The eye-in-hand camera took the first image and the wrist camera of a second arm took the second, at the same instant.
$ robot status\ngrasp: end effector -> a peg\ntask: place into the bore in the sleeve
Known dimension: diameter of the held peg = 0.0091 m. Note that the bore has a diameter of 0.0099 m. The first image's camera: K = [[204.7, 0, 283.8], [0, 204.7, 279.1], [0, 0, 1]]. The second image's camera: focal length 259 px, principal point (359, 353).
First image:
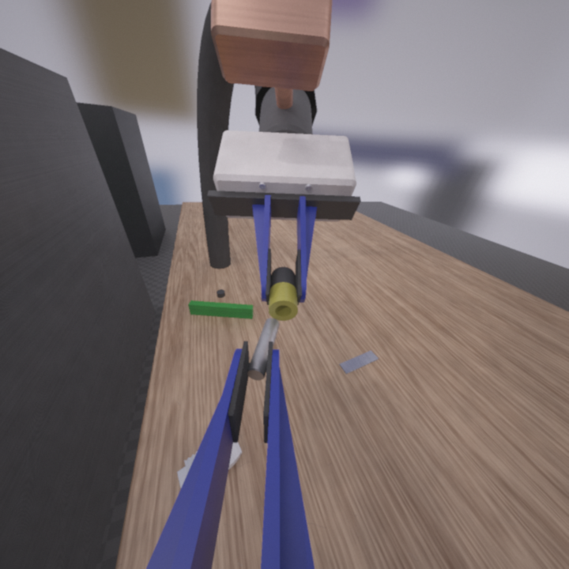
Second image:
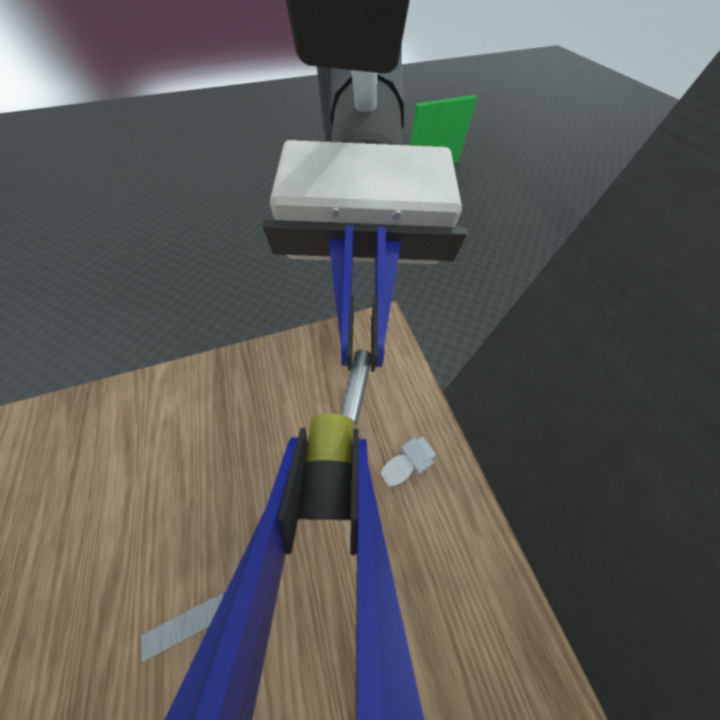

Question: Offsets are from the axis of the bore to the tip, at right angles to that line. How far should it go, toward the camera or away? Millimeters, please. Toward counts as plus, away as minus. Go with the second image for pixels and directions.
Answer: +8.3 mm

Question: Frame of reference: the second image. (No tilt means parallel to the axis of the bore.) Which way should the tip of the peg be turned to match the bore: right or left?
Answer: Right

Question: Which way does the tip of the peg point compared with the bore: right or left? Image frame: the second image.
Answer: Left

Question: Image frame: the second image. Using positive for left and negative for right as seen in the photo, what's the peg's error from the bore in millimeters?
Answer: -6.7 mm

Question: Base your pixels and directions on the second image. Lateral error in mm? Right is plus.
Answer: 6.7 mm

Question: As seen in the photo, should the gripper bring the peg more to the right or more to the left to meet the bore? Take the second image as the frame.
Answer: It should bring it more to the left.

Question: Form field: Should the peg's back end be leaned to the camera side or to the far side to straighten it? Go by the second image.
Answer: The back end should be leaned 6° to the far side.

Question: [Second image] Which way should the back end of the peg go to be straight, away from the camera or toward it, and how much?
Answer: Away from the camera, 6 degrees.

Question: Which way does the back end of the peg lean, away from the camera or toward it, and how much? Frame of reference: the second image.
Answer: Toward the camera, 6 degrees.
